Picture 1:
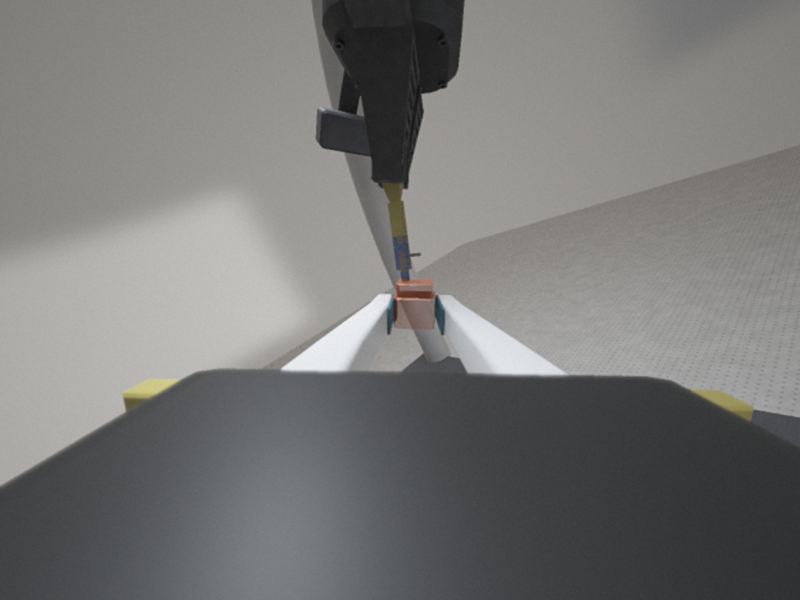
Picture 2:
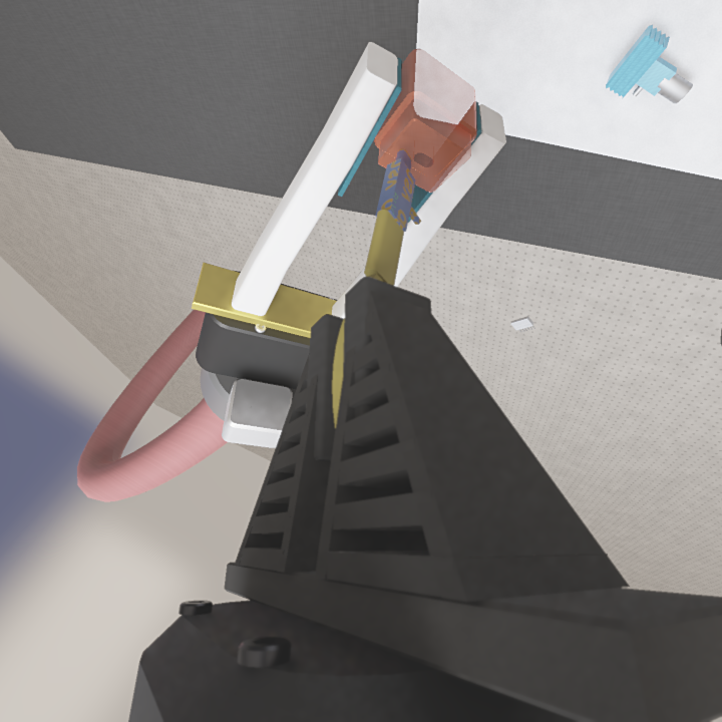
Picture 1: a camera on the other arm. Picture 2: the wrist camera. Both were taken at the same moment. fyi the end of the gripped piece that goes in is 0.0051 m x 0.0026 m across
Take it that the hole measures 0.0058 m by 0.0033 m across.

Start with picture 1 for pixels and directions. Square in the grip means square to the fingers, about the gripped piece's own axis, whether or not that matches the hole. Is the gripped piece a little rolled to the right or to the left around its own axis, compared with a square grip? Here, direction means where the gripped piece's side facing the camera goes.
Left

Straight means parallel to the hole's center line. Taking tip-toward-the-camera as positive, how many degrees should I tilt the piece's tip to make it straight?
-2 degrees

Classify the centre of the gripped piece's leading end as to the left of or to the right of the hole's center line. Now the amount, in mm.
5.1 mm left

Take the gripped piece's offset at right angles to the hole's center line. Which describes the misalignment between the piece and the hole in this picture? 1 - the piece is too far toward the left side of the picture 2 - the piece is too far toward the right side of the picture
1

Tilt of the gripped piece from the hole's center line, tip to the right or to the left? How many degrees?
7 deg right

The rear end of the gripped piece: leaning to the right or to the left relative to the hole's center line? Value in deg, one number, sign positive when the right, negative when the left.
-7

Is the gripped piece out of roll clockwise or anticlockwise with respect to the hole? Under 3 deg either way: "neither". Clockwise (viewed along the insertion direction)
Clockwise

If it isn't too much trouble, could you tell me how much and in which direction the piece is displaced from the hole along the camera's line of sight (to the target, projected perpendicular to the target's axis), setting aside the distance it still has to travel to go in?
0.9 mm toward the camera

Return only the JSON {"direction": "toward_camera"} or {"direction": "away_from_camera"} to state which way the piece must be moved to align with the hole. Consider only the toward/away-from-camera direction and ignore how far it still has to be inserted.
{"direction": "away_from_camera"}
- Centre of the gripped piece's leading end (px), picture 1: (405, 281)
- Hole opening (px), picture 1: (415, 281)
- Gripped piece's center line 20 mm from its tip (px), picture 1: (400, 243)
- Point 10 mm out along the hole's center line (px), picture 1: (415, 262)
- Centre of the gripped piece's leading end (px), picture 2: (404, 156)
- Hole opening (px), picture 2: (423, 160)
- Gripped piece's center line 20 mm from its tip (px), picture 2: (393, 211)
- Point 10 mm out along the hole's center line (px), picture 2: (422, 190)
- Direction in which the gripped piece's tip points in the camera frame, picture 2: [0.18, -0.88, 0.45]
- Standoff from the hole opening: 0.4 mm
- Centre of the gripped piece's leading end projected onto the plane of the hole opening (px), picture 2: (405, 154)
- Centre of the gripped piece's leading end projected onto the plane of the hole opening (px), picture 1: (405, 281)
